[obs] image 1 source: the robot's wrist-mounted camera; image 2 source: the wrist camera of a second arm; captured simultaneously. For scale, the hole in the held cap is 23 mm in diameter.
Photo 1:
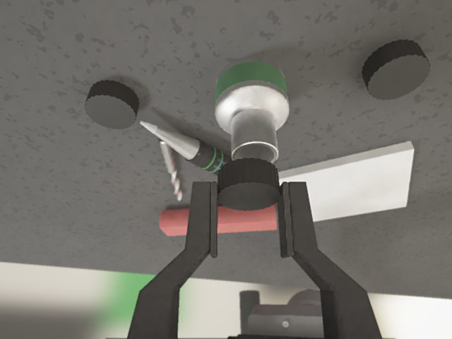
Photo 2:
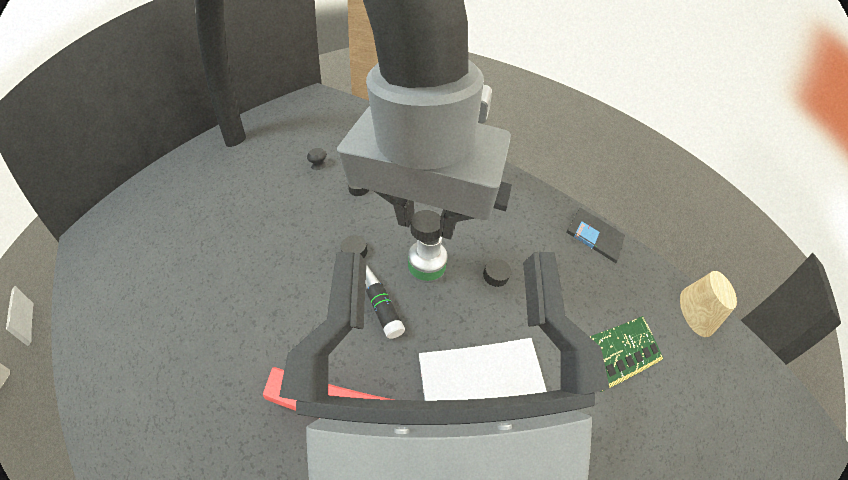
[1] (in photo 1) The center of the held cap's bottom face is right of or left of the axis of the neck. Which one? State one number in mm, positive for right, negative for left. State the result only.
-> -3.7
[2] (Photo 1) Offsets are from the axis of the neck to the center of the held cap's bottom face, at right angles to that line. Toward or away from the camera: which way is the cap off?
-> Away from the camera
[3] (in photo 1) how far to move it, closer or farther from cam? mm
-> closer, 1.7 mm
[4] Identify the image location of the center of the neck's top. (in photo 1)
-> [254, 156]
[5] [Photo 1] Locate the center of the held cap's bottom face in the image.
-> [247, 174]
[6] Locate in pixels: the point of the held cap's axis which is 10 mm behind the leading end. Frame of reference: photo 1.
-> [248, 194]
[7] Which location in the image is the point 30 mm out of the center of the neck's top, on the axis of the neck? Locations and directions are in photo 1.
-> [258, 217]
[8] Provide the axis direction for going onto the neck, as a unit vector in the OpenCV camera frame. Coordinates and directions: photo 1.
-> [0.00, -0.84, 0.54]
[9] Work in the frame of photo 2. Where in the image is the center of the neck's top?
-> [429, 236]
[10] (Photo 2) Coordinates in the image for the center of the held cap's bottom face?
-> [426, 230]
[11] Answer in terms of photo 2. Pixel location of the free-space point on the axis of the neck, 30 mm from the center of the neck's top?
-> [432, 211]
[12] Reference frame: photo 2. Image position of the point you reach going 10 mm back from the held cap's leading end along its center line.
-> [426, 222]
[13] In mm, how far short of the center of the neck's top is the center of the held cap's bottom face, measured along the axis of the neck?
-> 8.5 mm
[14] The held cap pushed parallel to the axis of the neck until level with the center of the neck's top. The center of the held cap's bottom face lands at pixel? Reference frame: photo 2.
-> [425, 236]
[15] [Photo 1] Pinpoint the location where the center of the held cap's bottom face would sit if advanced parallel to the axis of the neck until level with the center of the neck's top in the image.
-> [247, 159]
